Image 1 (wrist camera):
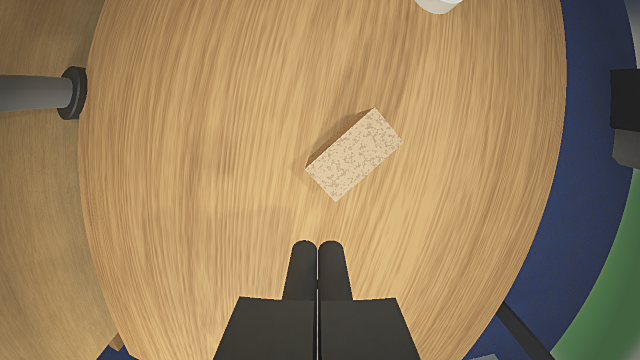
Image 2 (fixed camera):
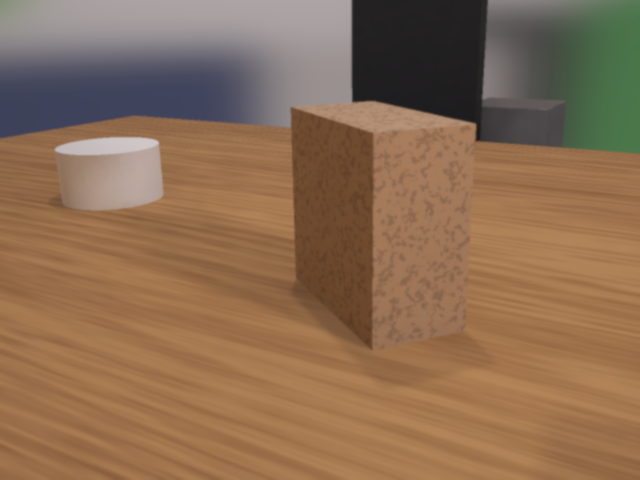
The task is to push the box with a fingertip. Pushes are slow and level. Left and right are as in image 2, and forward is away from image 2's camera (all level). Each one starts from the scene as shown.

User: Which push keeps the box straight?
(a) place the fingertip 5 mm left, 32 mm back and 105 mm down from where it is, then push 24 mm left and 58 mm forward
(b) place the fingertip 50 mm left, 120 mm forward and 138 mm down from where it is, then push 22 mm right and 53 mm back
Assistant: (a)
